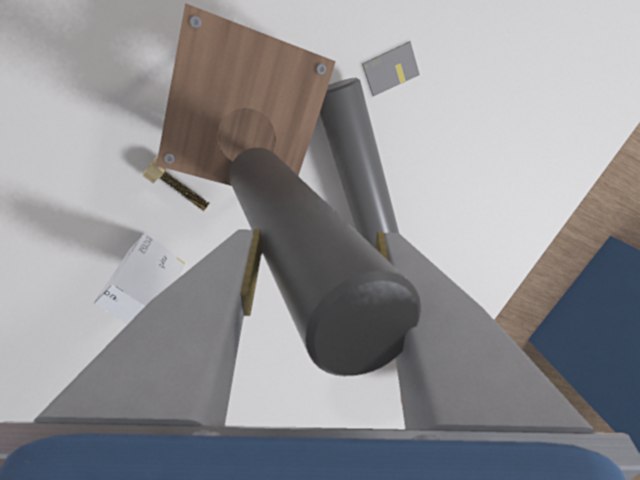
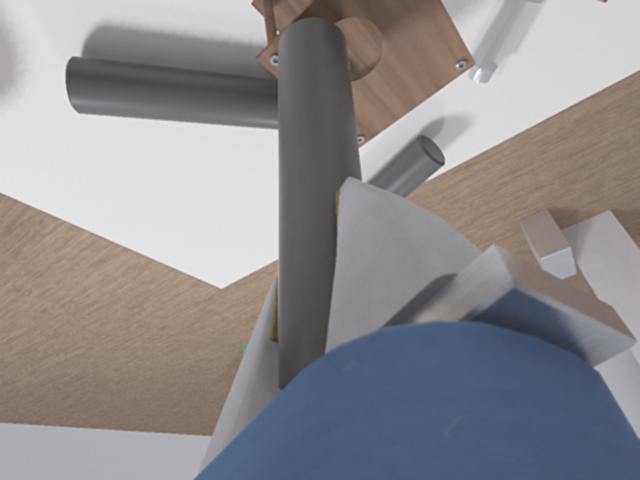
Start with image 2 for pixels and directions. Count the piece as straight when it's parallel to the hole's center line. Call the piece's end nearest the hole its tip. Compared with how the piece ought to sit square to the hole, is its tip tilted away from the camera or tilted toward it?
Toward it

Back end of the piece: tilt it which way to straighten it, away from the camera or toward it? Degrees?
Toward the camera, 7°

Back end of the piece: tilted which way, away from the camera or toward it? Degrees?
Away from the camera, 7°

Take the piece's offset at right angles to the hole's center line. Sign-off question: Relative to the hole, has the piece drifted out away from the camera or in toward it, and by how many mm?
In toward the camera, 10 mm

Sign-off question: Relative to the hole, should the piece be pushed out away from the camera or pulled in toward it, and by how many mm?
Out away from the camera, 10 mm

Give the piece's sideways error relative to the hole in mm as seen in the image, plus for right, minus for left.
-14 mm

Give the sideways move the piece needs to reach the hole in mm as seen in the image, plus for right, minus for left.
+14 mm

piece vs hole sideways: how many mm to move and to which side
14 mm, right

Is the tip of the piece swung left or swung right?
It's swung right.

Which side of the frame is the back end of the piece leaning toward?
Left
